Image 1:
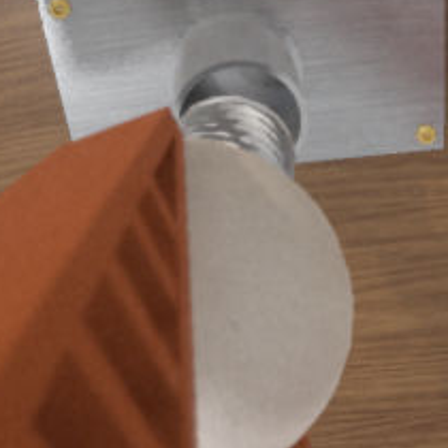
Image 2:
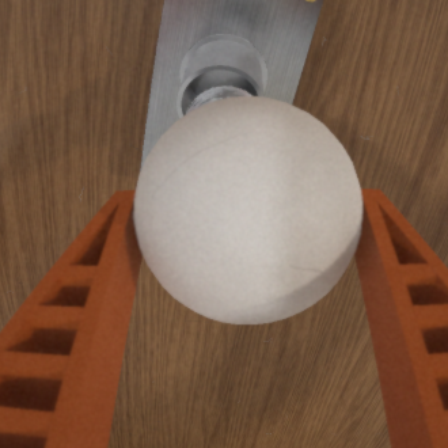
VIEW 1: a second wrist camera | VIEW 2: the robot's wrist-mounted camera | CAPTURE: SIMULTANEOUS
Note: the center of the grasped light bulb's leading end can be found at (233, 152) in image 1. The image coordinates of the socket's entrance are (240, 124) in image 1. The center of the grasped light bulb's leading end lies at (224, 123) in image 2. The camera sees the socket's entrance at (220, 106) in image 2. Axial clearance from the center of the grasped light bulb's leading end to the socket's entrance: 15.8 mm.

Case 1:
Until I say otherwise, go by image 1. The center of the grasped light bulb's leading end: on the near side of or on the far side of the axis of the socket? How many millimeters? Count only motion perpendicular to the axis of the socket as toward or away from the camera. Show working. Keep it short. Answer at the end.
Image 1: leading end at (233, 152), socket at (240, 124)
Image 2: leading end at (224, 123), socket at (220, 106)
Let g be the gap along the axis, d the offset away from image 1's camera, and s the offset to the right in image 1
s ≈ -2.0 mm
In image 1 it looks 5.6 mm out along the axis: 0.44 g + 0.9 d + 0.01 s = 5.6
In image 2 it looks 5.3 mm out along the axis: 0.44 g - 0.12 d + 0.89 s = 5.3
Solving: g = 15.7 mm, d = -1.4 mm
Answer: near side, 1.4 mm
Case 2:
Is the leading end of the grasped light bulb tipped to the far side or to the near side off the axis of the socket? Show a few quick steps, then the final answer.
Leading end at (233, 152)
30 mm back along its center line: (208, 223)
If it were straight, that would be at (240, 236)
The difference has a component of 14.0 px to the near side
At about 4.96 px/mm, that's 14.0 / 4.96 = 2.8 mm
Its tail end leans asin(2.8 / 30) = 5° that way, so its leading end points to the far side
Answer: far side
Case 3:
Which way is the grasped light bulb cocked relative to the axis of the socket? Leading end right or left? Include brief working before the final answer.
Leading end at (233, 152)
30 mm back along its center line: (208, 223)
If it were straight, that would be at (240, 236)
The difference has a component of 30.3 px left
At about 5.97 px/mm, that's 30.3 / 5.97 = 5.1 mm
Its tail end leans asin(5.1 / 30) = 10° that way, so its leading end points right
Answer: right
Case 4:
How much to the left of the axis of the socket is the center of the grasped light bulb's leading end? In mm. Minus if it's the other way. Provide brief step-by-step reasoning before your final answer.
Leading end at (233, 152), socket at (240, 124)
Gap along the axis ≈ 15.8 mm
Pushed straight in, it lands at (230, 119)
Its miss has a component of 9.1 px left
Scale that way ≈ 4.6 px/mm
Offset = 9.1 / 4.6 = 2.0 mm
Answer: 2.0
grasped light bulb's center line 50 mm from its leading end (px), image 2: (244, 197)
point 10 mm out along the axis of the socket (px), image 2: (219, 119)
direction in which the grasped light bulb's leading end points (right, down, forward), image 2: [-0.13, -0.52, 0.85]
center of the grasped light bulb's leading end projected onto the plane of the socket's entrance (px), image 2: (225, 101)
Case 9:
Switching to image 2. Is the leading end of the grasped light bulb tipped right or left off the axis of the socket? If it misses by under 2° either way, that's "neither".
left
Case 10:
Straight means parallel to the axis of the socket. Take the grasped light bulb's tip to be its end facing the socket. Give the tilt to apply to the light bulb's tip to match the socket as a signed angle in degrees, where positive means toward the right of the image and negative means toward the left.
+7°
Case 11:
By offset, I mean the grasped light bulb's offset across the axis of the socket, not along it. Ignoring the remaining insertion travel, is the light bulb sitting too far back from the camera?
No.
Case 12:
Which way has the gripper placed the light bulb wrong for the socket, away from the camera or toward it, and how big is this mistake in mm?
Toward the camera, 1.8 mm.
